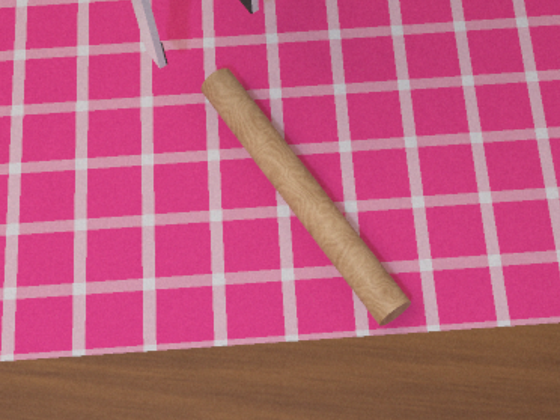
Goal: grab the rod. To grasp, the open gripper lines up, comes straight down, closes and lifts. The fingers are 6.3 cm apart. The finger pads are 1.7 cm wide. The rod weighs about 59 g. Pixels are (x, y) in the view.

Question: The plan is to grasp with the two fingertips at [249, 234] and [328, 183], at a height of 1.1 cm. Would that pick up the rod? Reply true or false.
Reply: true
